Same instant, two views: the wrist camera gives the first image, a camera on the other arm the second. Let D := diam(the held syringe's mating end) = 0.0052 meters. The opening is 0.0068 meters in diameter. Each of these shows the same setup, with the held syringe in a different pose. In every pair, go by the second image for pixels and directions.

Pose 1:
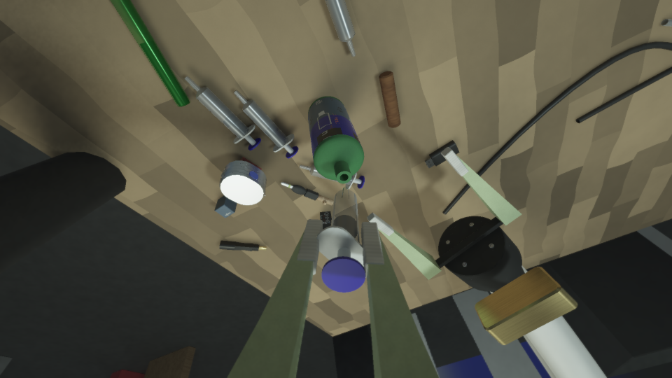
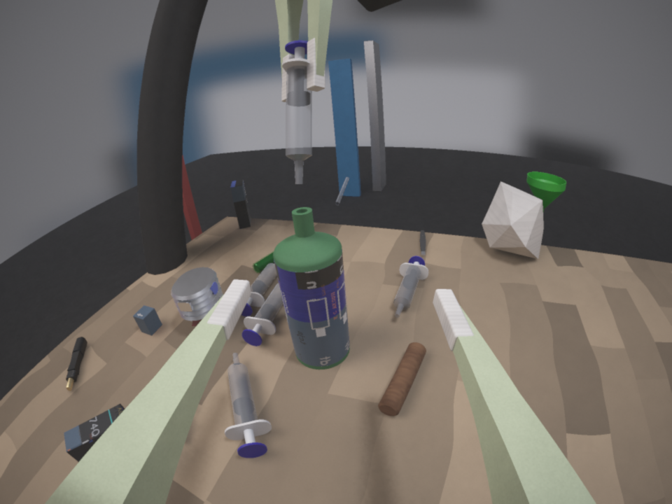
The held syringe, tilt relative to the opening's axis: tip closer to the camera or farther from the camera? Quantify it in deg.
Closer, 17°
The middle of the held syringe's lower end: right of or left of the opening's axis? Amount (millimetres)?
Right, 0.5 mm
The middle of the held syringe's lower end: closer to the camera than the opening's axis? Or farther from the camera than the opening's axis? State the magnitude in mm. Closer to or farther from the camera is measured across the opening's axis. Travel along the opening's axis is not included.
Farther, 2.0 mm
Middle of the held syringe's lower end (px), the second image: (299, 184)
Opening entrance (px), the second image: (301, 211)

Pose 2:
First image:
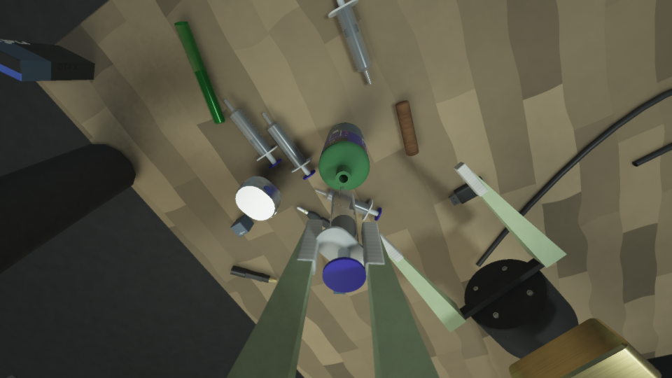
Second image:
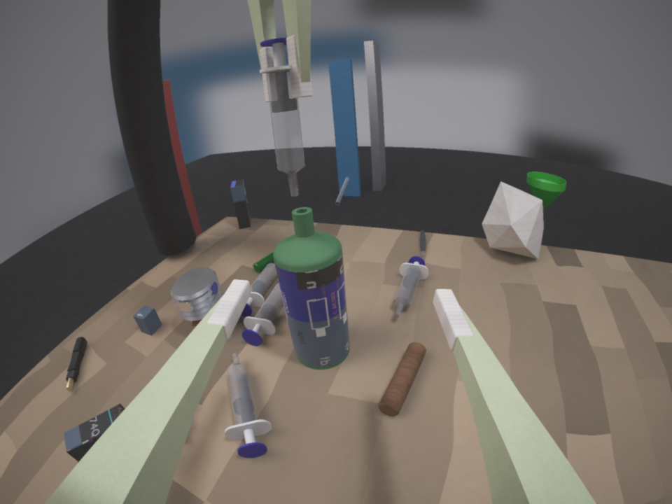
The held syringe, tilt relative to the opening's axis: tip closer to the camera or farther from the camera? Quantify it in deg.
Farther, 2°
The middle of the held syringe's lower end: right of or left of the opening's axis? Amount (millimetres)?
Left, 2.7 mm
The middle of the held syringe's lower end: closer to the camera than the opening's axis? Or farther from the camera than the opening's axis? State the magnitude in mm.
Closer, 1.6 mm
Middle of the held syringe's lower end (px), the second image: (294, 195)
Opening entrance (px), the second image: (301, 211)

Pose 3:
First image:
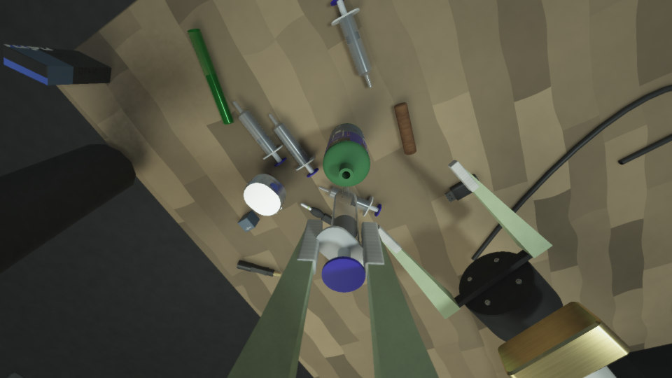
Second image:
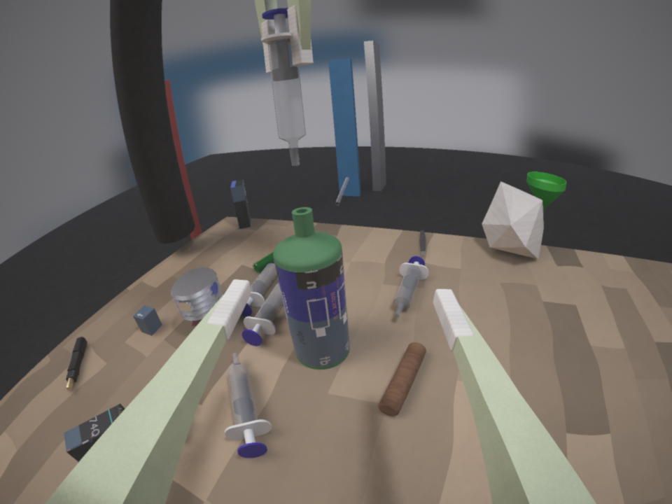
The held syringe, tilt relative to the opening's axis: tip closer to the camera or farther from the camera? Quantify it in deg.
0°
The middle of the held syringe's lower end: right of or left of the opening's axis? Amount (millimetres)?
0.0 mm
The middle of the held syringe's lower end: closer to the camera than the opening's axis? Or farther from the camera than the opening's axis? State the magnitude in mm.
0.0 mm
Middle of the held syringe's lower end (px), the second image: (295, 165)
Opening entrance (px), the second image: (301, 211)

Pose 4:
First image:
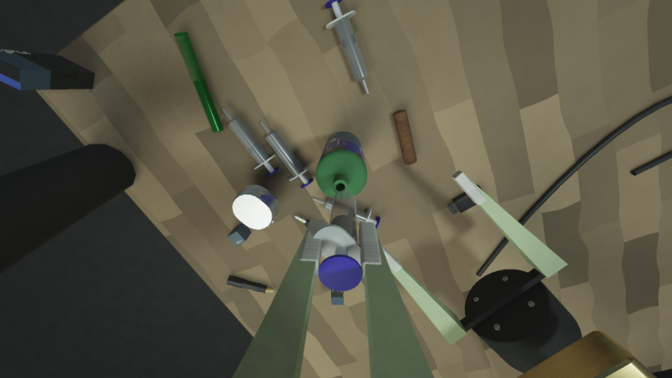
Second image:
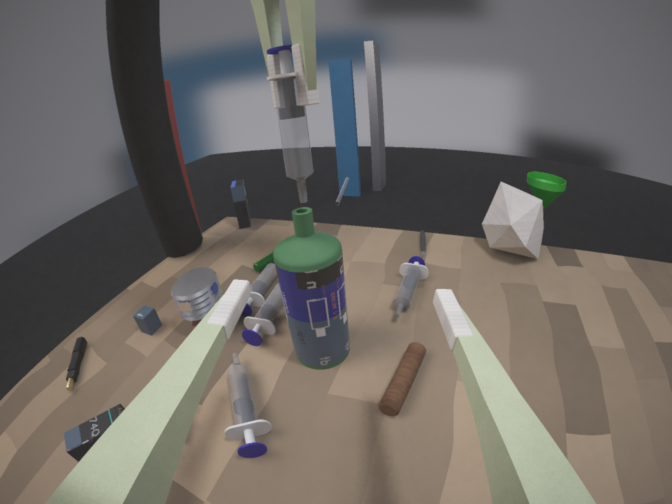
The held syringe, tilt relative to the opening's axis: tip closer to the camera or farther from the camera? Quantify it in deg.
0°
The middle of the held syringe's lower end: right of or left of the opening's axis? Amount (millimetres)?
Right, 1.9 mm
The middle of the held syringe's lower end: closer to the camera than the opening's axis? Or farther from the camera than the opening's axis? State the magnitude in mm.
Closer, 2.8 mm
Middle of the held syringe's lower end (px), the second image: (303, 201)
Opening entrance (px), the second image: (301, 211)

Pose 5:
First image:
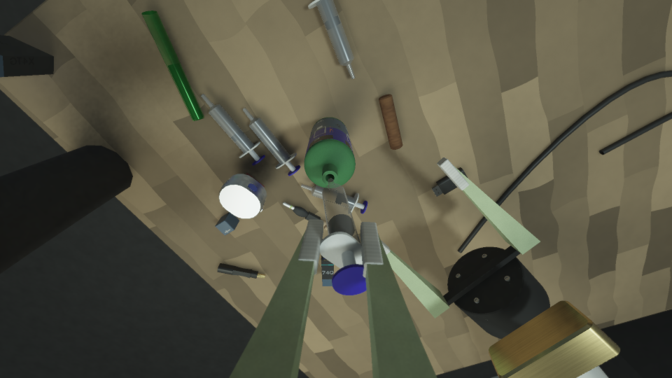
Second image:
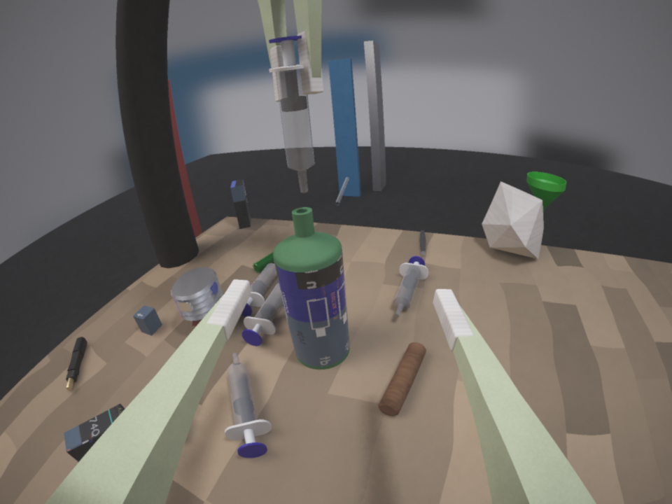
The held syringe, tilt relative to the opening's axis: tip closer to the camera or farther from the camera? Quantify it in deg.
Farther, 7°
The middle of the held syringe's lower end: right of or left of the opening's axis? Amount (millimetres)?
Right, 2.9 mm
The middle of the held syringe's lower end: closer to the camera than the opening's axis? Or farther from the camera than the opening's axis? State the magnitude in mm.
Farther, 1.3 mm
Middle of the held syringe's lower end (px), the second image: (304, 191)
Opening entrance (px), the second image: (301, 211)
